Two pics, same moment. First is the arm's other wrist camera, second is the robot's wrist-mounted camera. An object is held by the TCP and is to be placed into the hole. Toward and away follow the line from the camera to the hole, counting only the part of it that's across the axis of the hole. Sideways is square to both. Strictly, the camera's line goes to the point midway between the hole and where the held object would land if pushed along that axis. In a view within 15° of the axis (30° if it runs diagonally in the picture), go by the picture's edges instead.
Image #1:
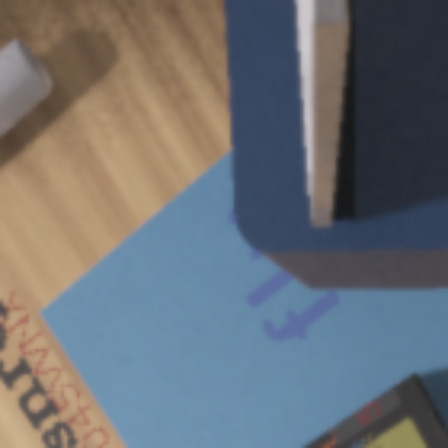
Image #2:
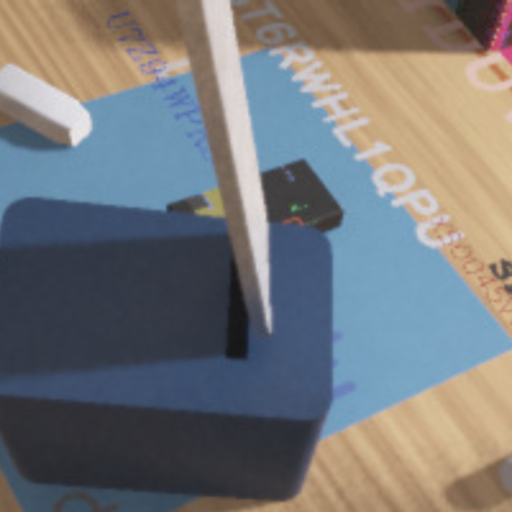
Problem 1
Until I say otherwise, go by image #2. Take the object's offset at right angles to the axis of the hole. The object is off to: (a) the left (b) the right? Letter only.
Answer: b

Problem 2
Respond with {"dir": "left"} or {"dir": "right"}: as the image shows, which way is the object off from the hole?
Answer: {"dir": "right"}

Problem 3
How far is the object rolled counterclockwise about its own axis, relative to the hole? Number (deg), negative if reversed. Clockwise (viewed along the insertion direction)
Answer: 3

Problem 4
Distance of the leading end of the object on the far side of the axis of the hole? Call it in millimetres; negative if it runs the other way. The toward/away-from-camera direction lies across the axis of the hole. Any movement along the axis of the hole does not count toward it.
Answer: 2.7

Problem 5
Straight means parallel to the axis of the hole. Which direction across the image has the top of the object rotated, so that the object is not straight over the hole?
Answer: Left

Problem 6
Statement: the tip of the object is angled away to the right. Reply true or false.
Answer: true
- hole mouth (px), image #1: (341, 108)
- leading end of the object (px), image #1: (314, 118)
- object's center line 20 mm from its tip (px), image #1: (314, 71)
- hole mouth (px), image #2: (239, 295)
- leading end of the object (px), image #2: (260, 277)
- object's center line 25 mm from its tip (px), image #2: (240, 173)
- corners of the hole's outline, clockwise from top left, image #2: (232, 234), (252, 236), (247, 360), (225, 358)
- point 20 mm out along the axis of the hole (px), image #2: (247, 219)
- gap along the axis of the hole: 3.1 mm
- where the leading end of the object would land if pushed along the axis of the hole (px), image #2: (259, 288)
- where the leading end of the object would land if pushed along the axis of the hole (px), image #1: (318, 125)
